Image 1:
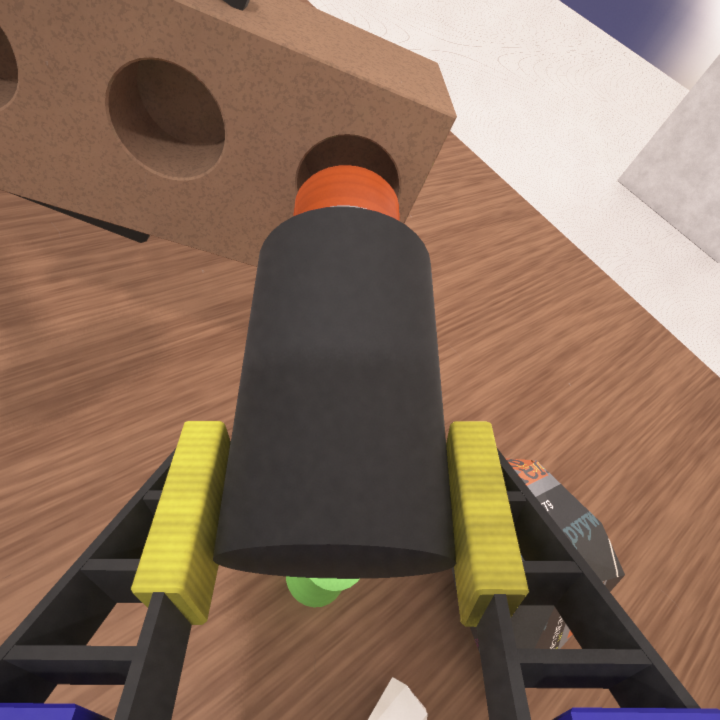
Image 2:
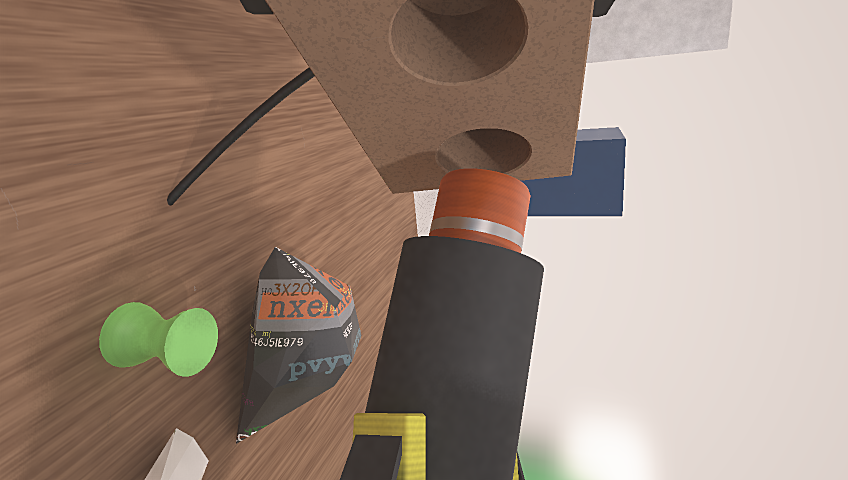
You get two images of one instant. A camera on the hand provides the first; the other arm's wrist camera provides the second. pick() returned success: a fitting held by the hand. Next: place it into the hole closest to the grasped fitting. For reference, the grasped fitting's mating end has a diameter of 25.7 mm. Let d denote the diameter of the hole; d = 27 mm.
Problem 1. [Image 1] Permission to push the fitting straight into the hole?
Not yet. Swing the fitting's back end 14 deg to the near side, pivoting on its leading end. Then guide it straight in.
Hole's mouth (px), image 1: (348, 189)
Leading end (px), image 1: (347, 207)
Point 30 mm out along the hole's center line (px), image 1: (344, 253)
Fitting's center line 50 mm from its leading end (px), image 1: (341, 386)
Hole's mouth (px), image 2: (482, 156)
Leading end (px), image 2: (485, 186)
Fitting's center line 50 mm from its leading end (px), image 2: (451, 364)
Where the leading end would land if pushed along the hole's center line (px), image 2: (483, 155)
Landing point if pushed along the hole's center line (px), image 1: (348, 187)

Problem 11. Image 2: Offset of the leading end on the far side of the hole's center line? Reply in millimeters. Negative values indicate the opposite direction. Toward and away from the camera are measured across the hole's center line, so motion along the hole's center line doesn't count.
-0.1
